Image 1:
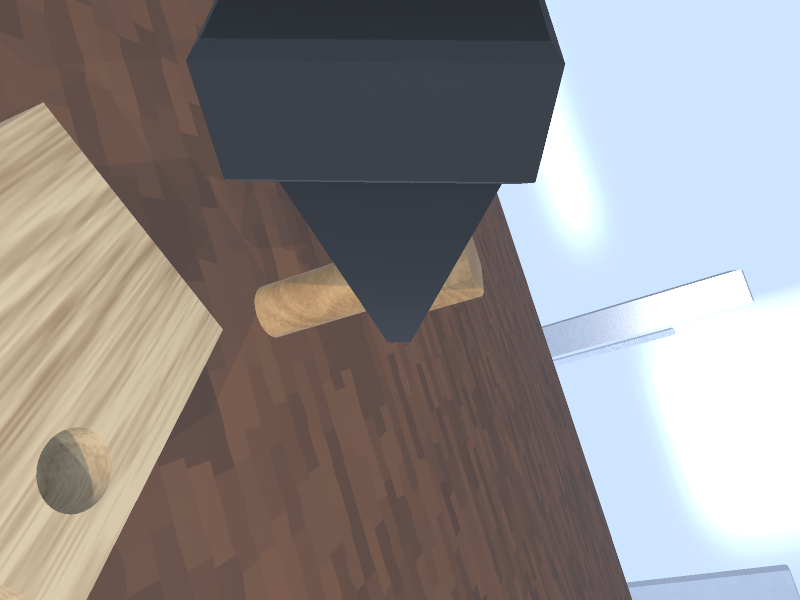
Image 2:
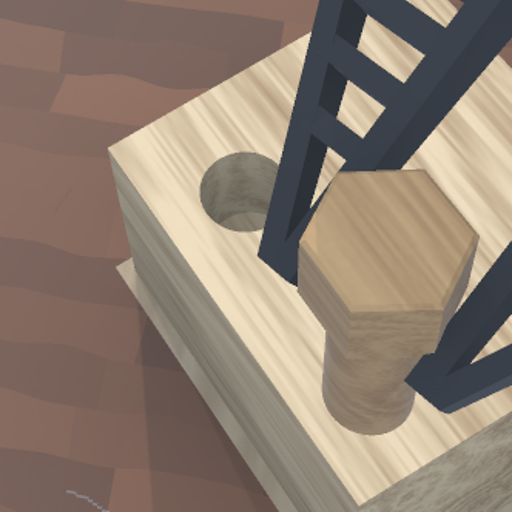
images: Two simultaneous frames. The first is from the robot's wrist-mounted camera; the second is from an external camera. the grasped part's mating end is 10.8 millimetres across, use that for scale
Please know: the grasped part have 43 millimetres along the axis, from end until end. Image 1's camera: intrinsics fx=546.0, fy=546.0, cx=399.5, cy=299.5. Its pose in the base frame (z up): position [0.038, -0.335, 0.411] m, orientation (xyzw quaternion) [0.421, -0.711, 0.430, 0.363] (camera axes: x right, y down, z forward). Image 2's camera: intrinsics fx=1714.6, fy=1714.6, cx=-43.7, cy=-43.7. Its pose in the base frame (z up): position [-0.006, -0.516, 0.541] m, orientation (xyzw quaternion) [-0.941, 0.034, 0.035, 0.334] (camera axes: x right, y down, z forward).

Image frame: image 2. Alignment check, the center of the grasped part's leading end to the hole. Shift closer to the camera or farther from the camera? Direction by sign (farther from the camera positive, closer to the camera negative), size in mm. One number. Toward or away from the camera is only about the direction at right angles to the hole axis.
36

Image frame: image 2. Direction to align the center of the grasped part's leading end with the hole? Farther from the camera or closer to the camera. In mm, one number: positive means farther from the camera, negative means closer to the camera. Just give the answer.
36

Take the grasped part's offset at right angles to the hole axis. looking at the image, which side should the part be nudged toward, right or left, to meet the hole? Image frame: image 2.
left

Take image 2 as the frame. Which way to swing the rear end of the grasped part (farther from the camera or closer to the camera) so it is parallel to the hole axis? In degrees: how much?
1° farther

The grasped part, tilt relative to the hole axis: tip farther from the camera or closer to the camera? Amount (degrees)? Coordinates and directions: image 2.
1° farther

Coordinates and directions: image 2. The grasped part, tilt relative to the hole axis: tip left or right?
left
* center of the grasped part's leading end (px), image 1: (270, 311)
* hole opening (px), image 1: (76, 469)
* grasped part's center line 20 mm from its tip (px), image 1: (358, 284)
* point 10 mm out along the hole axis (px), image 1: (127, 460)
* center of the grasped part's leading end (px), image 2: (367, 391)
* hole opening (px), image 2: (244, 191)
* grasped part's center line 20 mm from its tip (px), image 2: (376, 325)
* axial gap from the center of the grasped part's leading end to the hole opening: 18 mm
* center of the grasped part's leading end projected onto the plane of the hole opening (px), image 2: (366, 444)
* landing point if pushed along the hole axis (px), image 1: (199, 330)
